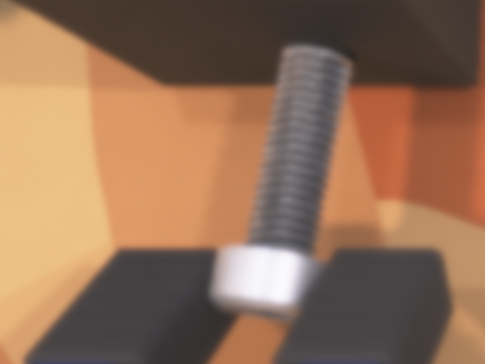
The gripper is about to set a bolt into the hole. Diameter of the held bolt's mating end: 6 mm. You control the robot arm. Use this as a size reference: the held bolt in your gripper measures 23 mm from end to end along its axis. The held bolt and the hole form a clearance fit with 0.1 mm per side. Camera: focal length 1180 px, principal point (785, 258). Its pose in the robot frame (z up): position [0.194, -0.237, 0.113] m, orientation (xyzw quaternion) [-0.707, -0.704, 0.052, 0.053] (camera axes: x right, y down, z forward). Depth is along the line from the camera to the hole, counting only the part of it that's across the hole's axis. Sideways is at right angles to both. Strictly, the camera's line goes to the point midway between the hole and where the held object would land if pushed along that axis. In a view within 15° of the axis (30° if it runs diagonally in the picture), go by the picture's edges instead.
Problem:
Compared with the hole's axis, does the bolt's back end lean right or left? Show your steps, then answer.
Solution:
Leading end at (318, 58)
20 mm back along its center line: (274, 276)
If it were straight, that would be at (304, 280)
The difference has a component of 30.2 px left
At about 12.62 px/mm, that's 30.2 / 12.62 = 2.4 mm
Its back end leans asin(2.4 / 20) = 7° that way, so its leading end points right
Answer: Left
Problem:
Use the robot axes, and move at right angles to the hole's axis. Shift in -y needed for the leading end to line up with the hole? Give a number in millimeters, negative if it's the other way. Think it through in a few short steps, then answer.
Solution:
Move right ≈ 0.1 mm, along [0.00, 0.93, -0.38]
Move away from the camera ≈ 0.7 mm, along [0.00, -0.38, -0.93]
y: 0.1 × 0.93 + 0.7 × -0.38 = -0.2 mm
Answer: +0.2
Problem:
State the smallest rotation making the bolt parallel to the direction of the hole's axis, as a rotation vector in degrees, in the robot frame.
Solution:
[0, 4, 6]
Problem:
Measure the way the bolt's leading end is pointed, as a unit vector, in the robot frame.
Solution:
[-0.99, 0.10, -0.08]
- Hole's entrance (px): (319, 55)
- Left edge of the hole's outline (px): (281, 50)
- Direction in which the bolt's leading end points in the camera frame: [0.10, -0.97, 0.22]
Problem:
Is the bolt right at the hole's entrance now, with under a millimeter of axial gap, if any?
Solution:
Yes
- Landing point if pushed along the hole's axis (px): (318, 52)
